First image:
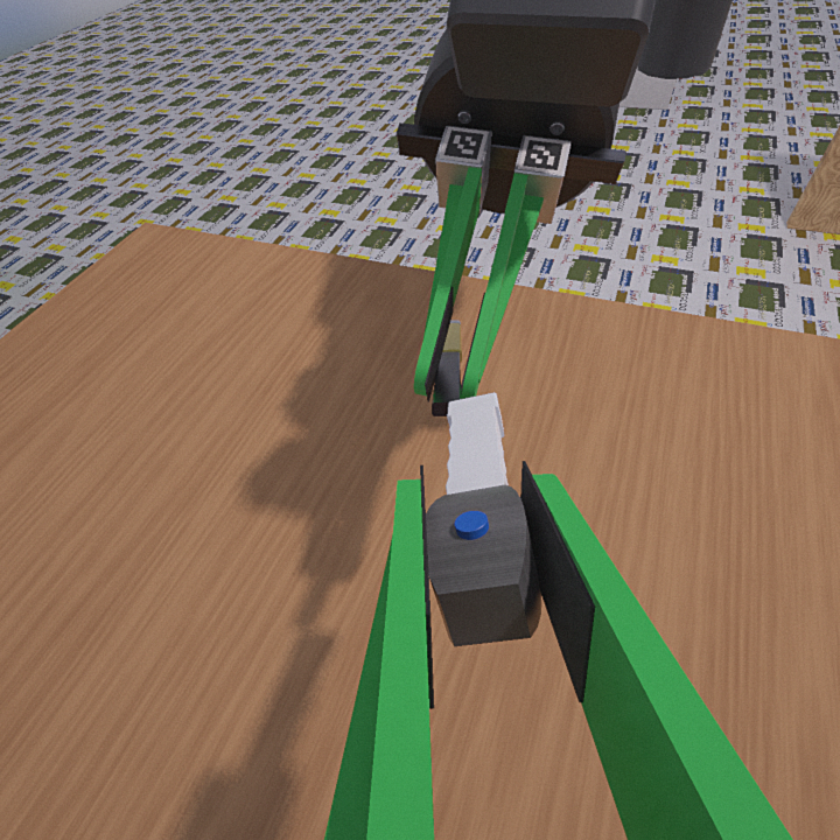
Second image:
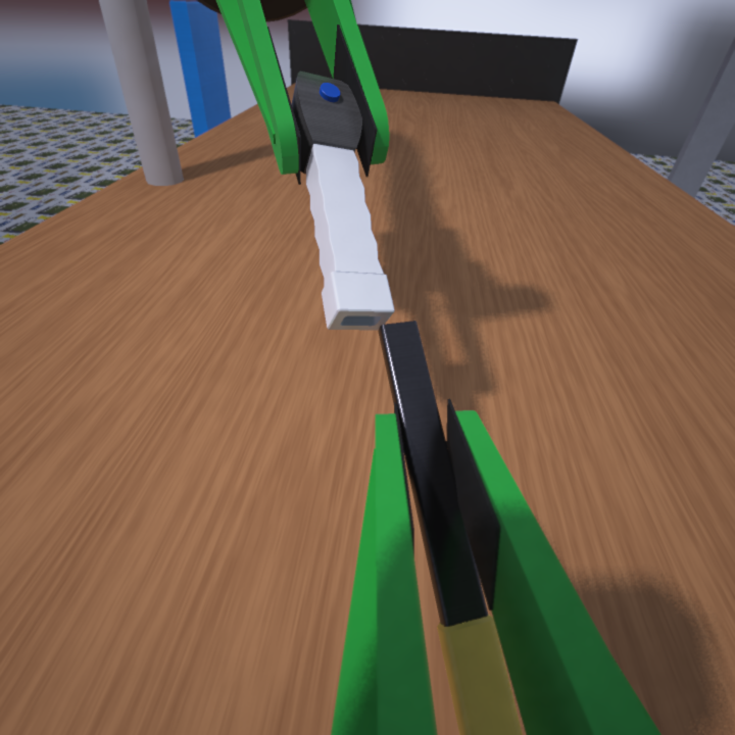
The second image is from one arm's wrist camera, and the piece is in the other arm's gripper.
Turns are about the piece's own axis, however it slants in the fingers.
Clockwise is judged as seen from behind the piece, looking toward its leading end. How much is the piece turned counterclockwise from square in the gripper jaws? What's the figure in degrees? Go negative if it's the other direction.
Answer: 12.6
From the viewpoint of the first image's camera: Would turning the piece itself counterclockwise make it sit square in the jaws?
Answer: no
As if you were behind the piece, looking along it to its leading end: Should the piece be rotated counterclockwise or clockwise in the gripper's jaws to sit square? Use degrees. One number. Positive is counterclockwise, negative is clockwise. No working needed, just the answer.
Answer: -12.6
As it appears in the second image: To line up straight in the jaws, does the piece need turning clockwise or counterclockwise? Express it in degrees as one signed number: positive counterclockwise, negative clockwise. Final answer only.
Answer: 12.6
